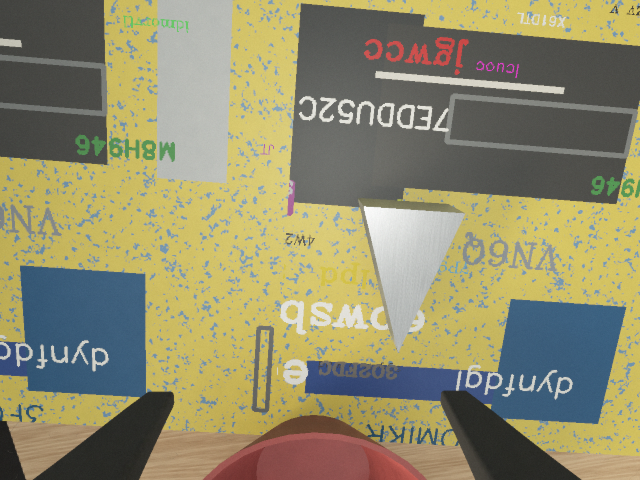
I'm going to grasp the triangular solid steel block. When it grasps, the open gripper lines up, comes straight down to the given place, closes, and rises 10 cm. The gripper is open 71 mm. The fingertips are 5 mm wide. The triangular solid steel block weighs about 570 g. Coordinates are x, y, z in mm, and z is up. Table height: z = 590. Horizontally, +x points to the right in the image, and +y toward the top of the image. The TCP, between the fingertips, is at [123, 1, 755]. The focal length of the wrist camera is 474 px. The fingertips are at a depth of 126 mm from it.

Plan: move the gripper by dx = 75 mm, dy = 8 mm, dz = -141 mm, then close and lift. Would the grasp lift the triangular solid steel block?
No.

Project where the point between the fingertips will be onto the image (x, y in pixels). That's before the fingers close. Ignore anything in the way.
[443, 243]

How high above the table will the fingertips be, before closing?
24 mm

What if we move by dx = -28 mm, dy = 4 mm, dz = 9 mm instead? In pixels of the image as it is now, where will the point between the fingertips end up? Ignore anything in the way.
[193, 403]
